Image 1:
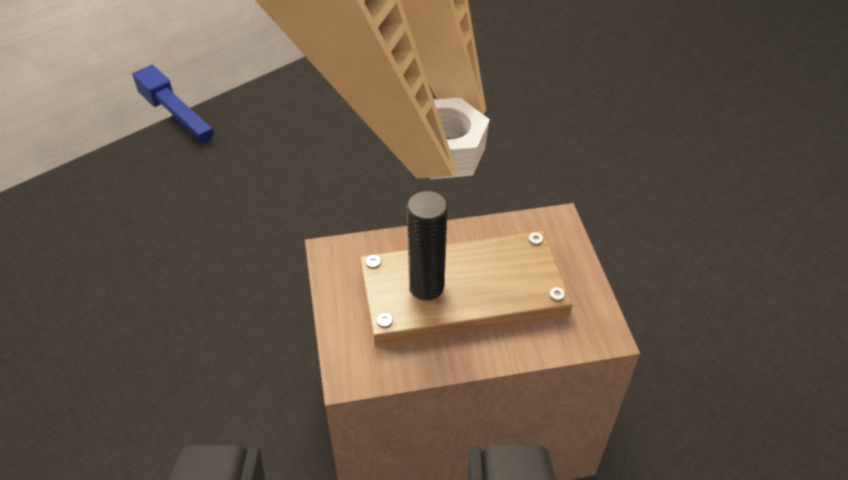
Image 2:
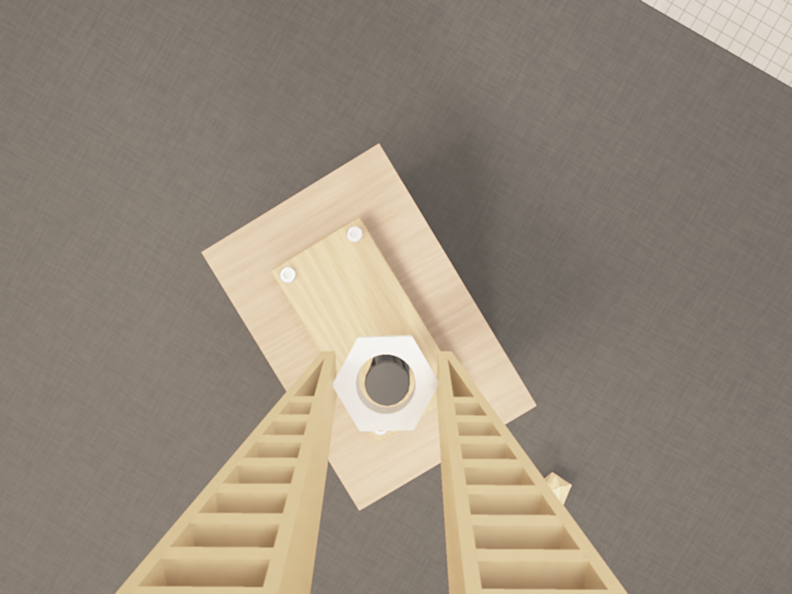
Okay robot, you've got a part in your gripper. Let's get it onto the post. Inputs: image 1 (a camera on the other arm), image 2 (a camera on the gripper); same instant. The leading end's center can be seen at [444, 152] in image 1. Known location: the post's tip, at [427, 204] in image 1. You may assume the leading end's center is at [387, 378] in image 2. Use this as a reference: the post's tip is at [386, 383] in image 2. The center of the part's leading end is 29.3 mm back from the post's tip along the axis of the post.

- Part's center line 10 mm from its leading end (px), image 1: [446, 131]
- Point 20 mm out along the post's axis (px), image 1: [427, 165]
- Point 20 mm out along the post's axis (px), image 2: [385, 394]
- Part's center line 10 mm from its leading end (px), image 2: [386, 382]
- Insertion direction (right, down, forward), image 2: [0.02, -0.04, 1.00]
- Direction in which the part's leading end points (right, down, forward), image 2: [0.01, 0.02, 1.00]
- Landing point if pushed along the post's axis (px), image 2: [389, 364]
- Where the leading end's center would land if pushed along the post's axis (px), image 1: [442, 210]
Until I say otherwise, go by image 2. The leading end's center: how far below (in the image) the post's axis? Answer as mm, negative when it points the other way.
-7
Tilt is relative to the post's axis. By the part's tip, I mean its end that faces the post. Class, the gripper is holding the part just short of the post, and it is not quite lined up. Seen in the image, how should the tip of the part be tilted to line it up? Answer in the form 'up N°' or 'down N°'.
up 3°
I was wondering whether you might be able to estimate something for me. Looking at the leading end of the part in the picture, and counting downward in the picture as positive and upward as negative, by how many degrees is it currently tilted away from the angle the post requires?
+3°
